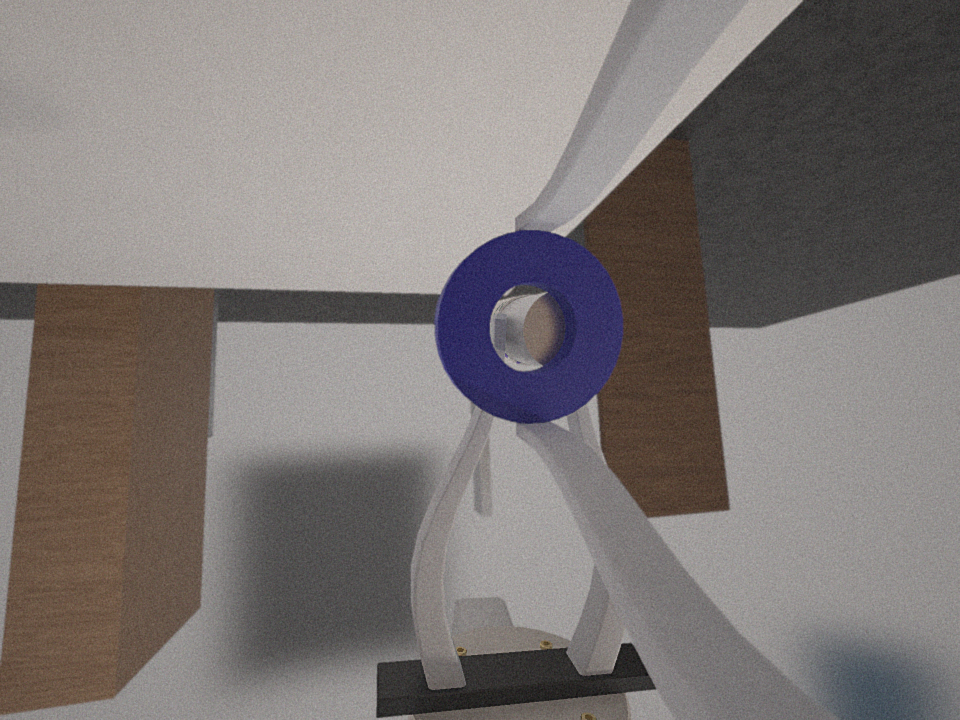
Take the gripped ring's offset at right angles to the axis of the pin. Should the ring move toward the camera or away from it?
away

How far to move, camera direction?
11.6 mm away from the camera.

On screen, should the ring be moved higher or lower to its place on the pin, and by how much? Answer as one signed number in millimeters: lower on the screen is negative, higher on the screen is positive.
-0.6 mm

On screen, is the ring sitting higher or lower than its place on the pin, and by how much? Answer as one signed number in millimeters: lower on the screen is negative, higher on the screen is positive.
+0.6 mm

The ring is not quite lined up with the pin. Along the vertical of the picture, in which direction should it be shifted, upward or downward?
Downward
